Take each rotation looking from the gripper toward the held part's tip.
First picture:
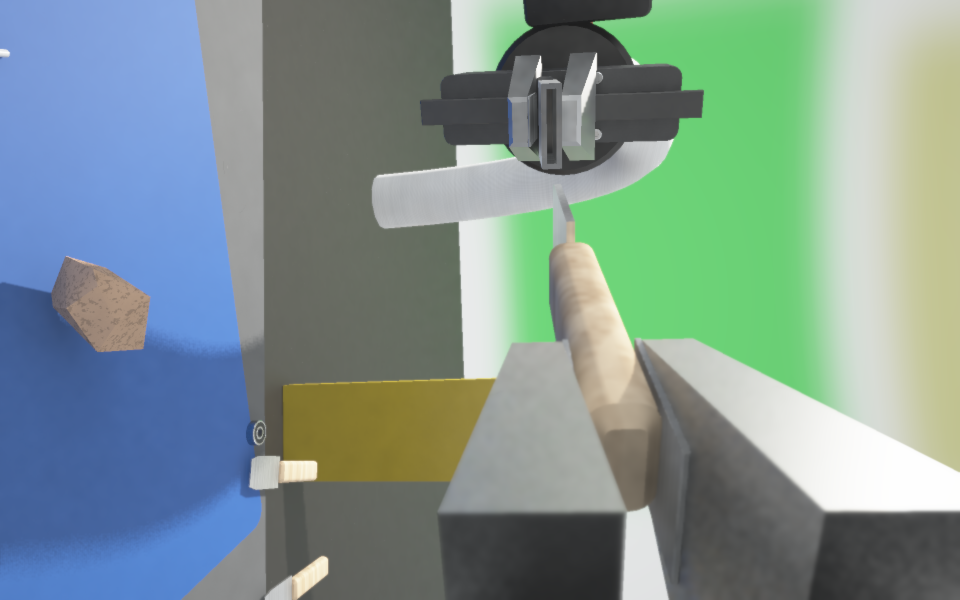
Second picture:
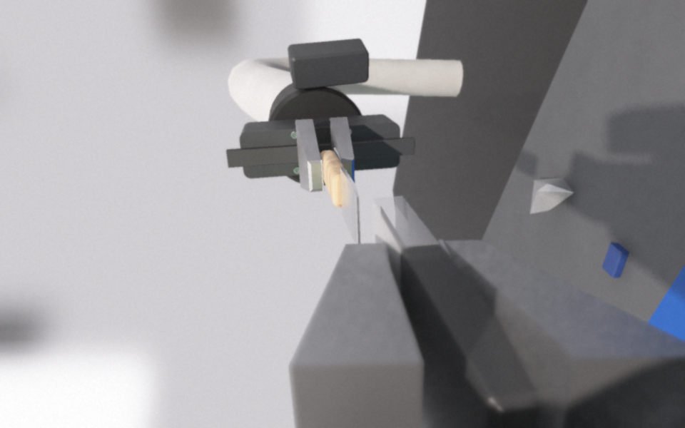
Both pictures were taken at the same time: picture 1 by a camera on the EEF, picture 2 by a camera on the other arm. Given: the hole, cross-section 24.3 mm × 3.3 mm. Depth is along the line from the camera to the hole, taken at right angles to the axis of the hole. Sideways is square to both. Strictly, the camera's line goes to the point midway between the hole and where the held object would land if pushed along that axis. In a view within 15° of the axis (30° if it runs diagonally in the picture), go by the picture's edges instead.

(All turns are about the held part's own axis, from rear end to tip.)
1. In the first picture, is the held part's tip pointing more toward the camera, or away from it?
Away
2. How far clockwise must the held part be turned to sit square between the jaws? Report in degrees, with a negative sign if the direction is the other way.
0
